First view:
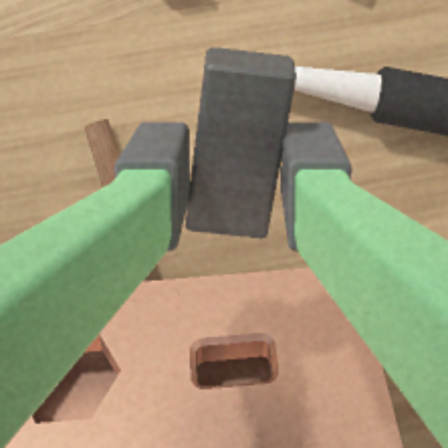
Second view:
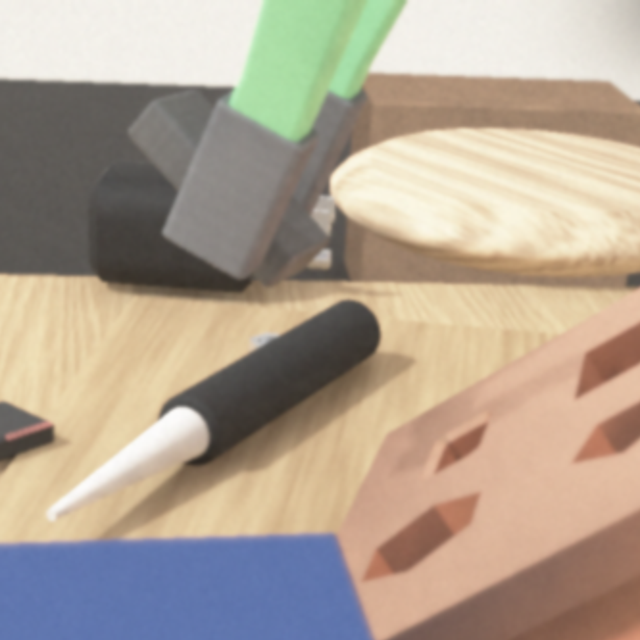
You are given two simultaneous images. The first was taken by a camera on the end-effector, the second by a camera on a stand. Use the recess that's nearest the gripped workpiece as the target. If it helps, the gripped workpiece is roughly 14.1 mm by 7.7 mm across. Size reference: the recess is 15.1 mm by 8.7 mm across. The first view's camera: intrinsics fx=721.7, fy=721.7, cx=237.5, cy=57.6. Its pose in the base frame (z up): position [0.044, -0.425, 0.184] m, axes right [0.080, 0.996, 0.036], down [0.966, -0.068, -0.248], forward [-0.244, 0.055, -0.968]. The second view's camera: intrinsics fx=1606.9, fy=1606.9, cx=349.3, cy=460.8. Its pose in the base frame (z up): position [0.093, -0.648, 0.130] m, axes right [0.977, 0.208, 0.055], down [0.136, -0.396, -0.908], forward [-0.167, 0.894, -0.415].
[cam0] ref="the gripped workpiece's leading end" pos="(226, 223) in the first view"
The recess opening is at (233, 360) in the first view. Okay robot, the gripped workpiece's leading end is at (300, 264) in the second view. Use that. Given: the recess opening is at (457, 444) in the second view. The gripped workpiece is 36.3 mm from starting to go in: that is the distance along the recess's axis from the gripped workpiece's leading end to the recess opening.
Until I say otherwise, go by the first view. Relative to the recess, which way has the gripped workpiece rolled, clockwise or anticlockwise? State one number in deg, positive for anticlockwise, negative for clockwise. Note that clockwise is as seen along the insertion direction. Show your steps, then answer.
Across its tip, its midline runs from (189, 219) to (263, 227)
Matched to the recess, that would run from (189, 221) to (262, 224)
So it's rolled about 5° clockwise
=> -5
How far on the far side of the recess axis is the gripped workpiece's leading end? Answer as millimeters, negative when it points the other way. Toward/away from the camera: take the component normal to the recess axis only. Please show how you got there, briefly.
The first view: tip at (226, 223), recess at (233, 360)
The second view: tip at (300, 264), recess at (457, 444)
Let g be the gap along the axis, d the offset away from the first view's camera, and s the offset to the right in the first view
s ≈ -0.2 mm
In the first view it looks 21.9 mm out along the axis: 0.5 g + 0.87 d = 21.9
In the second view it looks 35.5 mm out along the axis: 0.97 g + 0.09 d + 0.23 s = 35.5
Solving: g = 36.2 mm, d = 4.3 mm
=> 4.3
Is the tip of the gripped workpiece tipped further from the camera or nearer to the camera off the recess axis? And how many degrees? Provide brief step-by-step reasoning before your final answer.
If it were straight, the gripped workpiece would be seen about 40° from end-on
It's seen about 52° from end-on
Its rear end leans 52 - 40 = 12° further from the camera, so its tip points nearer to the camera
=> nearer, 12°
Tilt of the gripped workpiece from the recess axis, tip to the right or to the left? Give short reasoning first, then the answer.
Tip at (226, 223)
30 mm back along its center line: (249, 68)
If it were straight, that would be at (220, 90)
The difference has a component of 31.5 px to the right
At about 6.59 px/mm, that's 31.5 / 6.59 = 4.8 mm
Its rear end leans asin(4.8 / 30) = 9° that way, so its tip points to the left
=> left
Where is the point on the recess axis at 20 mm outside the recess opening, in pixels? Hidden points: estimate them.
(231, 300)
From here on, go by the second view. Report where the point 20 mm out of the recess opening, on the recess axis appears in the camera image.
(384, 338)
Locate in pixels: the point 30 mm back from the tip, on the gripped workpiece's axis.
(167, 117)
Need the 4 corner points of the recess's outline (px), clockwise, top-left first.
(441, 438), (486, 413), (473, 450), (426, 476)
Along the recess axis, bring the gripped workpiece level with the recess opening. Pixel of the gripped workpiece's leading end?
(433, 457)
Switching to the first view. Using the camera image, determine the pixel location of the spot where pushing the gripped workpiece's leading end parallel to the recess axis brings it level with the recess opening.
(231, 340)
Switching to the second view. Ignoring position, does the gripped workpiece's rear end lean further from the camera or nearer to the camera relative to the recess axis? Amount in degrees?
further, 13°
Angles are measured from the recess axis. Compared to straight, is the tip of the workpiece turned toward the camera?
Yes
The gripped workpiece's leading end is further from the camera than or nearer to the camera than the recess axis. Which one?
further
